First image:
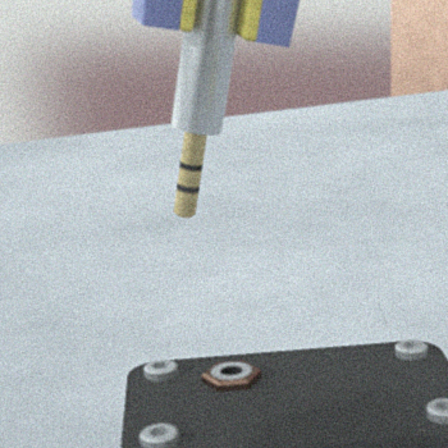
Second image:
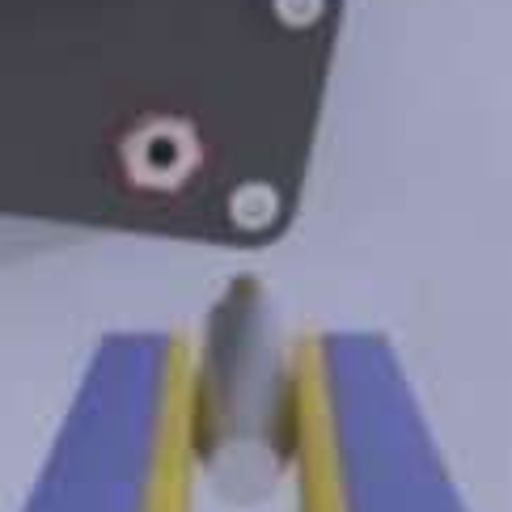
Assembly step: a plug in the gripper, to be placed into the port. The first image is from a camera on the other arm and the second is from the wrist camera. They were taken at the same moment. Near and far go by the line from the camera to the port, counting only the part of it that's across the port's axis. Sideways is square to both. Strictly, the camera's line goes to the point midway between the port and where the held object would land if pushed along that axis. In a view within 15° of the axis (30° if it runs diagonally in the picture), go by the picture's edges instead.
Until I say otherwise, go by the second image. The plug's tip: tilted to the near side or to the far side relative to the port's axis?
far side

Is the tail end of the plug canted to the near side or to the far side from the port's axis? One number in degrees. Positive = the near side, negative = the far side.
+9

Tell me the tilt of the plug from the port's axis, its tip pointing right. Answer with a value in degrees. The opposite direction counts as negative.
+8

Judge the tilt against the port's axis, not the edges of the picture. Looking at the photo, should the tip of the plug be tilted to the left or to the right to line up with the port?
To the left.

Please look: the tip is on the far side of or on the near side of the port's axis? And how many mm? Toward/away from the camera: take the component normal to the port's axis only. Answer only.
far side, 8.3 mm

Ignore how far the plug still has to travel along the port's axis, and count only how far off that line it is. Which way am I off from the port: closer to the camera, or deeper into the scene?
Deeper into the scene.
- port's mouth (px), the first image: [231, 370]
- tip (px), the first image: [184, 215]
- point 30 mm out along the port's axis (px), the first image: [219, 189]
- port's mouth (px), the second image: [162, 152]
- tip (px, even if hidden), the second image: [245, 289]
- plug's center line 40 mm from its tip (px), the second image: [244, 445]
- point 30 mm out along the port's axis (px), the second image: [211, 238]
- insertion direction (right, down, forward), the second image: [-0.20, -0.37, 0.91]
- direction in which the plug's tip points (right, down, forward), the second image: [0.00, -0.31, 0.95]
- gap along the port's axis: 24.5 mm
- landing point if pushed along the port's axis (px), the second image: [201, 214]
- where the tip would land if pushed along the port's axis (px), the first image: [195, 358]

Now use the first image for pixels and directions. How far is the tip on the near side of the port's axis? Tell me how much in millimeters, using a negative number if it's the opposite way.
-6.1

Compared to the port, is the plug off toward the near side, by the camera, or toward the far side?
Toward the far side, 6.1 mm.
